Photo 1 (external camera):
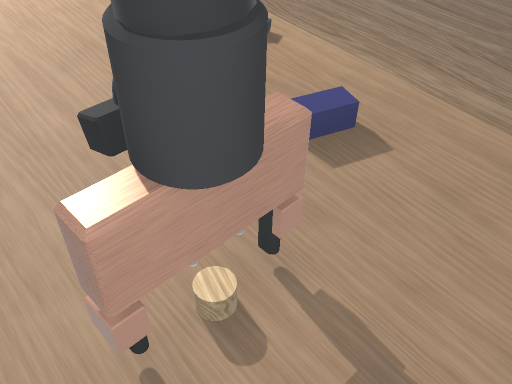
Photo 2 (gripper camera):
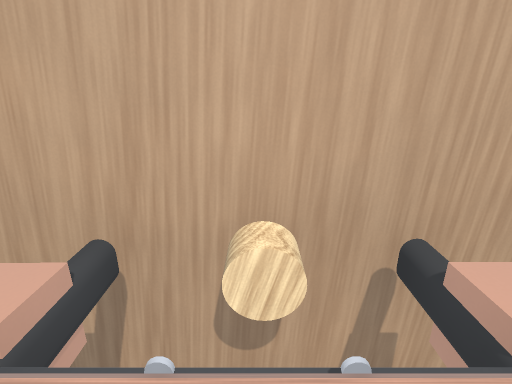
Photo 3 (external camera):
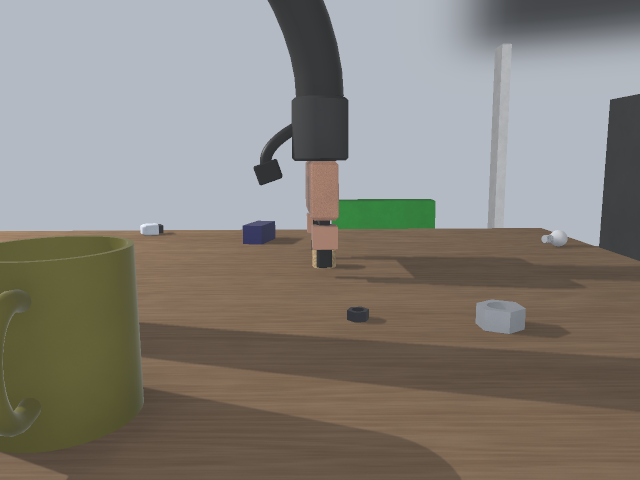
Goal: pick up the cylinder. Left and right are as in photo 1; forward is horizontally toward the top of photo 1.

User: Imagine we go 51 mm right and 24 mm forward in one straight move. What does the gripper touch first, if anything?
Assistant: The cylinder
